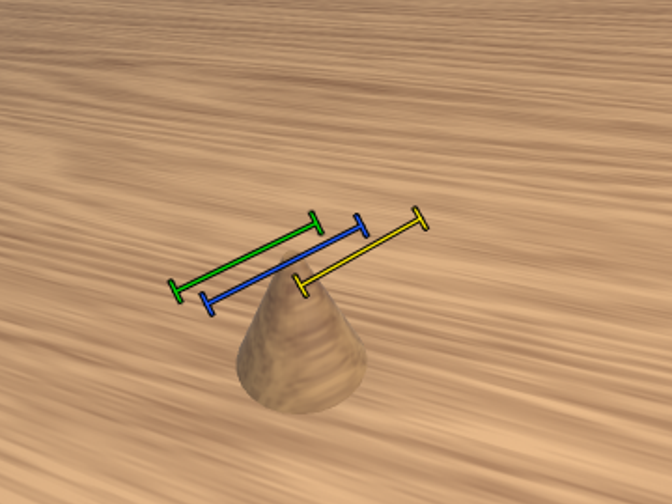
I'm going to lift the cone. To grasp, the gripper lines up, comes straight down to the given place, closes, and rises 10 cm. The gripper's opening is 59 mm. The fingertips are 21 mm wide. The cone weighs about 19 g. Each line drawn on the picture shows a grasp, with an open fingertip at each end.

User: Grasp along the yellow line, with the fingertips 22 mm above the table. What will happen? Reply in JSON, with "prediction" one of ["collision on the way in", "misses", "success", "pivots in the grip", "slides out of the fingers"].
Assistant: {"prediction": "collision on the way in"}
